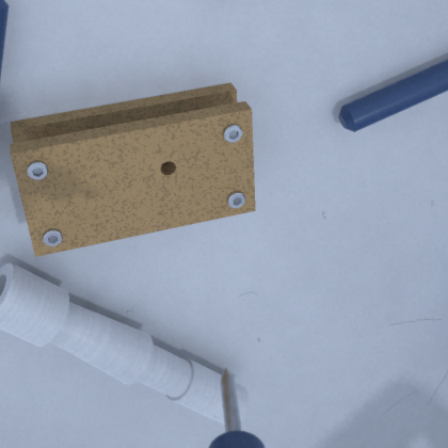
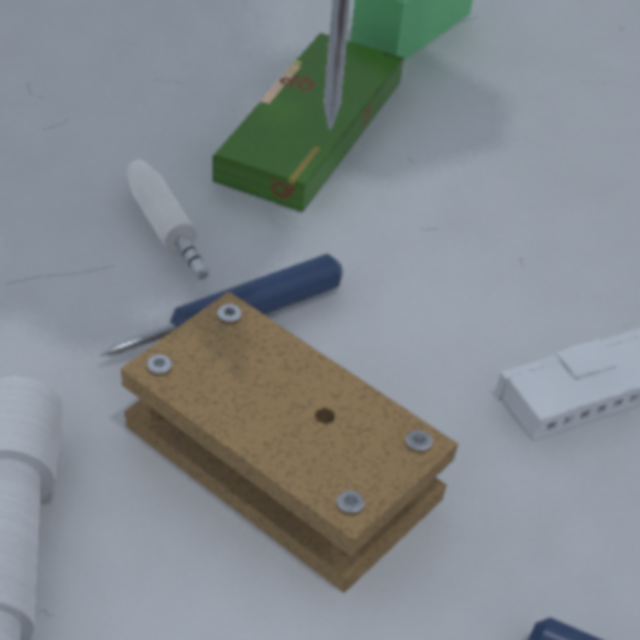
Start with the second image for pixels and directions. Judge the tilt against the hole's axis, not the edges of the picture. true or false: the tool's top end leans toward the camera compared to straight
false

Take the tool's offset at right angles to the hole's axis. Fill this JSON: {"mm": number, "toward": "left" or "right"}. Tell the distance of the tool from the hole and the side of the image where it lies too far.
{"mm": 4.7, "toward": "left"}
